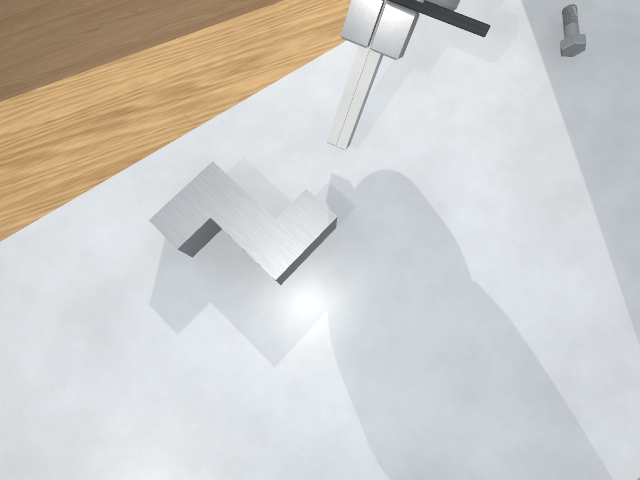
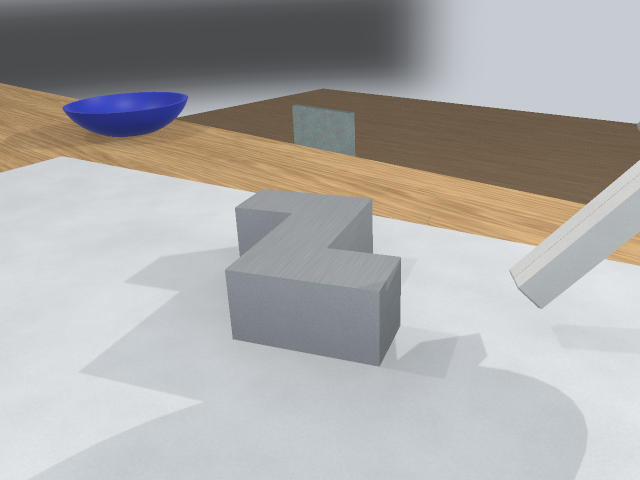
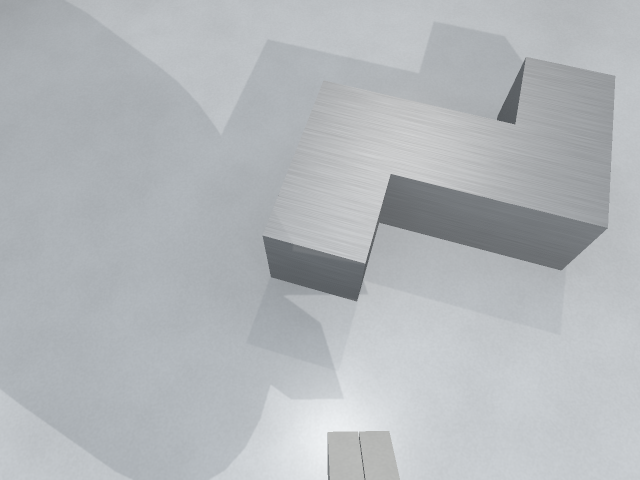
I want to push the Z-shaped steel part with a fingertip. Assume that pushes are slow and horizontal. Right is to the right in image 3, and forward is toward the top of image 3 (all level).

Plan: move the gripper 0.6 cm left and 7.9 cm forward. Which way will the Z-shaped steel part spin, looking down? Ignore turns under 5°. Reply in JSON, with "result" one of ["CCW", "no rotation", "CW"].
{"result": "CW"}

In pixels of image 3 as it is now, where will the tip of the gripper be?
(330, 167)

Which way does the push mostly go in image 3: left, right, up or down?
up

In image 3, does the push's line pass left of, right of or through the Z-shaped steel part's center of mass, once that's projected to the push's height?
Left of it

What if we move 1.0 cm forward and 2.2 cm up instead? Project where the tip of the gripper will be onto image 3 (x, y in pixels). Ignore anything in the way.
(364, 389)
